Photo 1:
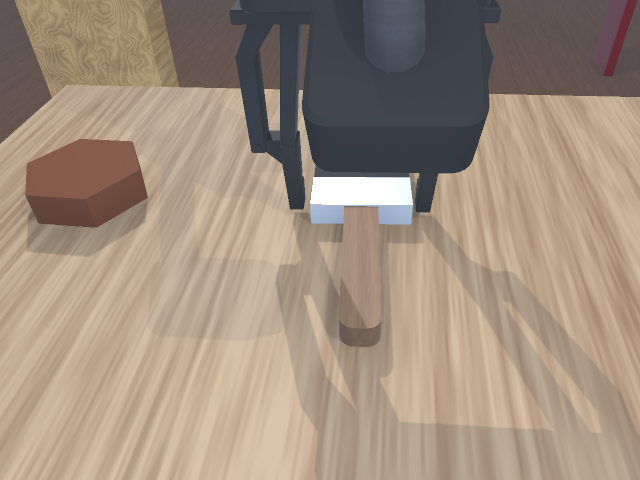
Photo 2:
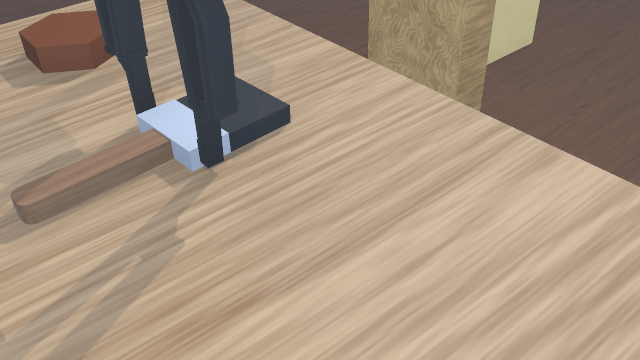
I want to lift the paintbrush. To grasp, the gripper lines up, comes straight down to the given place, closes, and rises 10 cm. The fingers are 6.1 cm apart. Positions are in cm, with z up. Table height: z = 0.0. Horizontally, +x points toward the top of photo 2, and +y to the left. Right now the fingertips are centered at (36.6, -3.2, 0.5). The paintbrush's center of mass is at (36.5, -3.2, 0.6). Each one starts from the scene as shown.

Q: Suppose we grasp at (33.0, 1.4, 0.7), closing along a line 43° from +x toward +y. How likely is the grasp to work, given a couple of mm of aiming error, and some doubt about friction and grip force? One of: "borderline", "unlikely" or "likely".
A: likely

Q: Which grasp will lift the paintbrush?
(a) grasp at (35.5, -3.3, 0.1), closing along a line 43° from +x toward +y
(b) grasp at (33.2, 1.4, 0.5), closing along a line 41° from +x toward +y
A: (b)

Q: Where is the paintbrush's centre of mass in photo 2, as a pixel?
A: (177, 136)

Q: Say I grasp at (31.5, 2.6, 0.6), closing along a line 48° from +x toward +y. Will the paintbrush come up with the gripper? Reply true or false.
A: true
